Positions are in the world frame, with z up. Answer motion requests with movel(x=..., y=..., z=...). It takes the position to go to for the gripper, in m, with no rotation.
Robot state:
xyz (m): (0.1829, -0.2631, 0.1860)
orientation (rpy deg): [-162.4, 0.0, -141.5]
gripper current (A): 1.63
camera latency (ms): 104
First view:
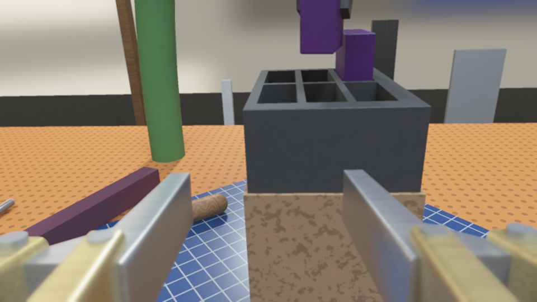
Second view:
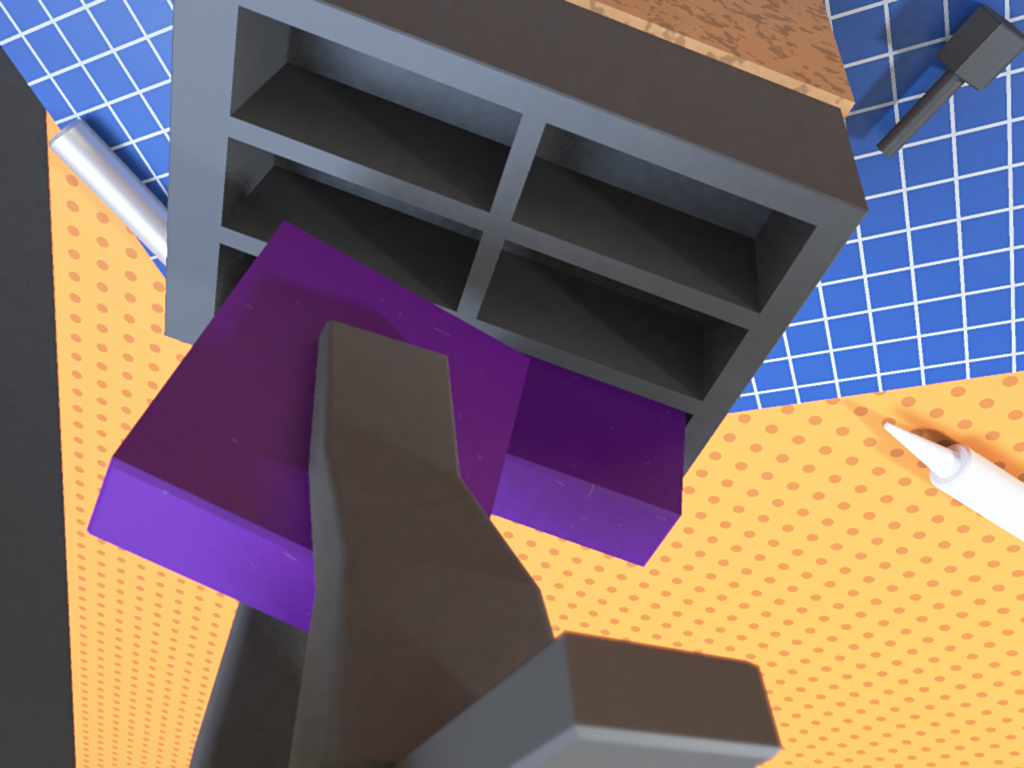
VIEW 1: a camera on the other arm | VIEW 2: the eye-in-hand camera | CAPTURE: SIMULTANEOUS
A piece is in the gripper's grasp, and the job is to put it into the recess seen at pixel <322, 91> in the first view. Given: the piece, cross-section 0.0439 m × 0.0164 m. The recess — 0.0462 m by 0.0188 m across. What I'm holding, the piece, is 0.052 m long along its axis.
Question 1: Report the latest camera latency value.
104 ms
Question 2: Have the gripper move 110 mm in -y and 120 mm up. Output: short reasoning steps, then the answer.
Now at (0.1829, -0.2631, 0.1860)
Move by (0.0000, -0.1100, 0.1200)
x: 0.1829 + 0.0000 = 0.1829
y: -0.2631 - 0.1100 = -0.3731
z: 0.1860 + 0.1200 = 0.3060
So: movel(x=0.1829, y=-0.3731, z=0.3060)
